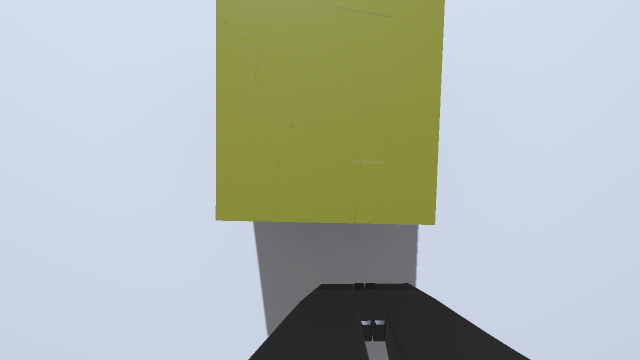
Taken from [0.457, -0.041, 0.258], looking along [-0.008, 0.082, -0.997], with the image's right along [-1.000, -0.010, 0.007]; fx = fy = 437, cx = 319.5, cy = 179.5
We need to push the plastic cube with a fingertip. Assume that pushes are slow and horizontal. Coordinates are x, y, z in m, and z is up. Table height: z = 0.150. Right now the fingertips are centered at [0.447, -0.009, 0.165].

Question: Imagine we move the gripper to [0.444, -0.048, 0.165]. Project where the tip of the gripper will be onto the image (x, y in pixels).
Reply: [381, 110]

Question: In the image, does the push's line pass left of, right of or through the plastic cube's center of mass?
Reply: Right of it

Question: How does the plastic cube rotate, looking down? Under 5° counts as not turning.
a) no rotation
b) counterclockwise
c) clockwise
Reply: b
